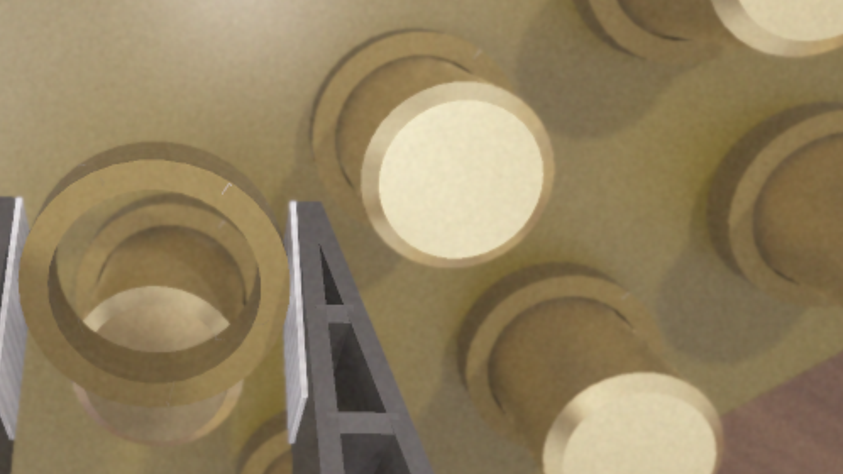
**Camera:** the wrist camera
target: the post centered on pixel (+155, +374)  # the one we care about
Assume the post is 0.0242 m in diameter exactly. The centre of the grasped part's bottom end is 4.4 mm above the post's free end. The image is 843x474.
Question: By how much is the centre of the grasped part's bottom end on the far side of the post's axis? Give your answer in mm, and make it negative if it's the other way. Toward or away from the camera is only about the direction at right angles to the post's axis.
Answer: -17.0
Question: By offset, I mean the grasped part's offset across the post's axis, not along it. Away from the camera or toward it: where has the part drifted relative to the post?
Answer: Toward it
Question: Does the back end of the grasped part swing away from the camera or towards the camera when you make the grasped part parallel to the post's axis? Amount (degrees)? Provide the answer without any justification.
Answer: Towards, 5°
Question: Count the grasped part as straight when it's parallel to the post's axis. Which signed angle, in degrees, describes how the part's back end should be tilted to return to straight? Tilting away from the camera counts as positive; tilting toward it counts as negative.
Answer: -5°
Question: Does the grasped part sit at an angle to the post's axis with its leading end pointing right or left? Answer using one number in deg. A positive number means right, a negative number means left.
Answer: -4
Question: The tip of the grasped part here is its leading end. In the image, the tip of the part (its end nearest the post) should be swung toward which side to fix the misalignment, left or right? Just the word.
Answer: right
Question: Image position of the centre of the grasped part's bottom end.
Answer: [156, 264]
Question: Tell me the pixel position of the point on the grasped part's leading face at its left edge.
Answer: [30, 239]
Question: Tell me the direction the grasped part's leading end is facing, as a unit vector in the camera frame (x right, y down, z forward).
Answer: [0.01, -0.39, 0.92]
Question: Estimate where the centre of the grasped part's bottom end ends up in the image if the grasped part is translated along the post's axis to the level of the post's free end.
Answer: [159, 253]
